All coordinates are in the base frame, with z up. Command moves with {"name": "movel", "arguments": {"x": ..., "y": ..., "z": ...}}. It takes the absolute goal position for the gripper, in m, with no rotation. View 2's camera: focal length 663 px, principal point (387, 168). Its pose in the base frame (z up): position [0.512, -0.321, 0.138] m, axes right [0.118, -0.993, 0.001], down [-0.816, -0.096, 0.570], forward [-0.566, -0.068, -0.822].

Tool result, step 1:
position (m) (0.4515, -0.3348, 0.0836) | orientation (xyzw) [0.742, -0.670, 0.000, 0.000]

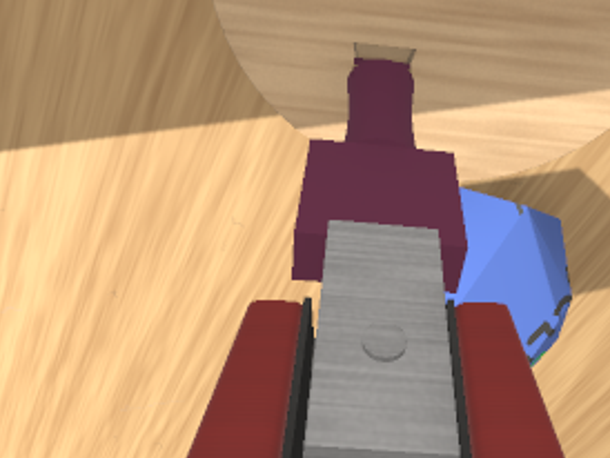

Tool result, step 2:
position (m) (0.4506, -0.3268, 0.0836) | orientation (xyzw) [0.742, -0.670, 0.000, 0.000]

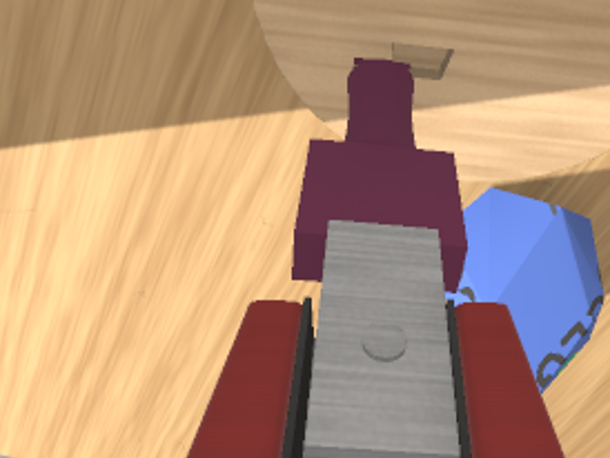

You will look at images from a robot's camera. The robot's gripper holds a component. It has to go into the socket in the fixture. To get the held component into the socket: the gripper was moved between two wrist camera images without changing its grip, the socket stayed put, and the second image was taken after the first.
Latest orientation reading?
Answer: [0.742, -0.670, 0.000, 0.000]
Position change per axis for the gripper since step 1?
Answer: (-0.0009, 0.0080, 0.0000)
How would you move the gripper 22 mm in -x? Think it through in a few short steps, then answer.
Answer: Now at (0.4506, -0.3268, 0.0836)
Move by (-0.0220, 0.0000, 0.0000)
x: 0.4506 - 0.0220 = 0.4286
y: -0.3268 + 0.0000 = -0.3268
z: 0.0836 + 0.0000 = 0.0836
Answer: {"name": "movel", "arguments": {"x": 0.4286, "y": -0.3268, "z": 0.0836}}
